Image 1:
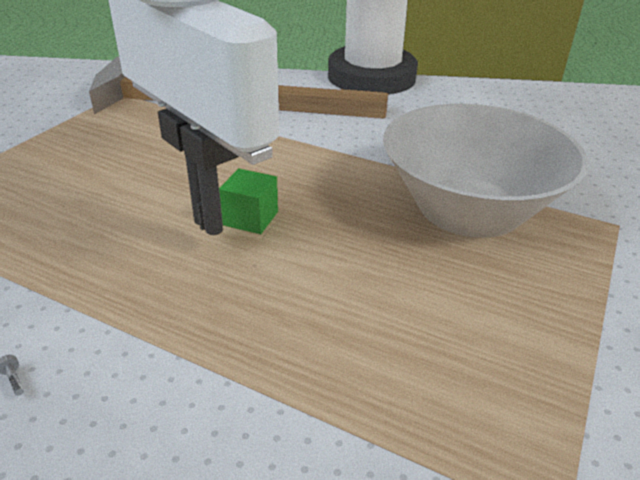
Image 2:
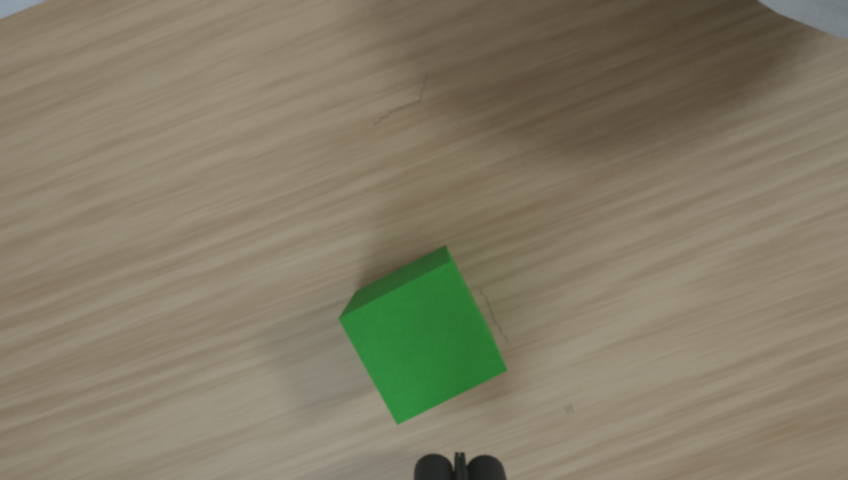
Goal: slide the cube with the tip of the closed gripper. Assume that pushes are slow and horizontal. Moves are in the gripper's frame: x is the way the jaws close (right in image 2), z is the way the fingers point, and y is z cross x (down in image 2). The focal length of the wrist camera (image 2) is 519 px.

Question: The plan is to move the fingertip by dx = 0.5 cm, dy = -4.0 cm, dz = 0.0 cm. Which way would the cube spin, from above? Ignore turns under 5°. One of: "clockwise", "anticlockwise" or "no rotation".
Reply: anticlockwise

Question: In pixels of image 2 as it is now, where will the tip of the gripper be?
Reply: [486, 319]

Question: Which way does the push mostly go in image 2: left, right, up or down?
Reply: up

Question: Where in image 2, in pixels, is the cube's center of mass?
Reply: [423, 326]

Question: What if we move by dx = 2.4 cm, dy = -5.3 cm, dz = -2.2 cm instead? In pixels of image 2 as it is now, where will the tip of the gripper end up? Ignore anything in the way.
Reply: [590, 289]

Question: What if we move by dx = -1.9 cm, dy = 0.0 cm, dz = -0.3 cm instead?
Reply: [385, 475]

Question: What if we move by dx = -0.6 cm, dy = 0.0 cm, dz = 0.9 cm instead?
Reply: [436, 453]
